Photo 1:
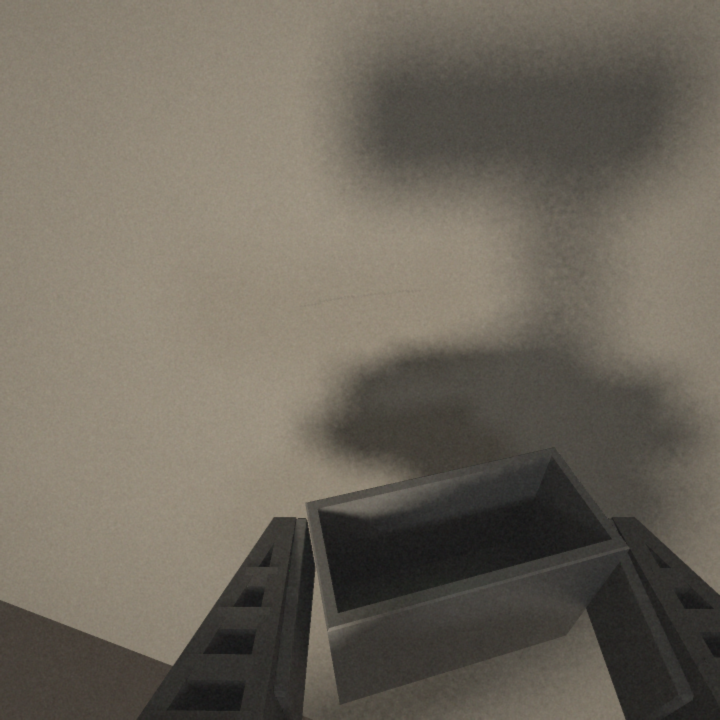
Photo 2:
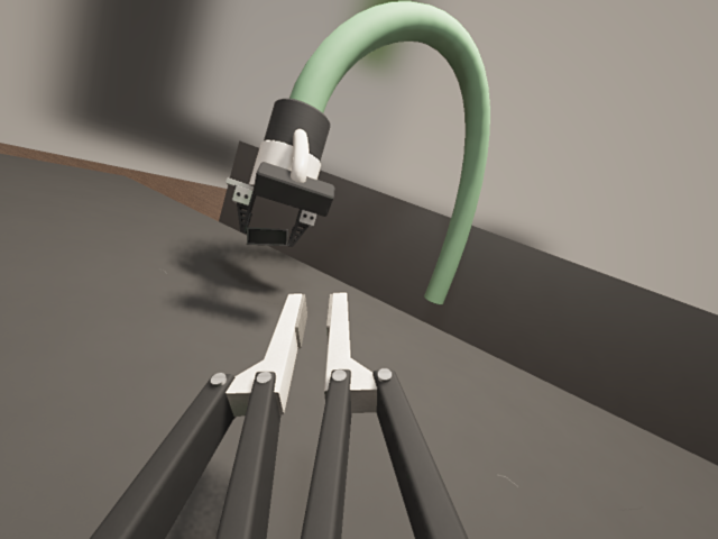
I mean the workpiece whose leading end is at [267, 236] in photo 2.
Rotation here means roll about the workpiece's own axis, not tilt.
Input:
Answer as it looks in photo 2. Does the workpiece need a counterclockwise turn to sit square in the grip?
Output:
no
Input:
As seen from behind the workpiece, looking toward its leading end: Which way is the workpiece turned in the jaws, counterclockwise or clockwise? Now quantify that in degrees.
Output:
clockwise, 15 deg
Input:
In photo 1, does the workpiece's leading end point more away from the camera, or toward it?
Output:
toward
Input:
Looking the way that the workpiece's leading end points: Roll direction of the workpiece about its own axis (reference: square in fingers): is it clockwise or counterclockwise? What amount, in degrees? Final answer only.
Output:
clockwise, 15 deg
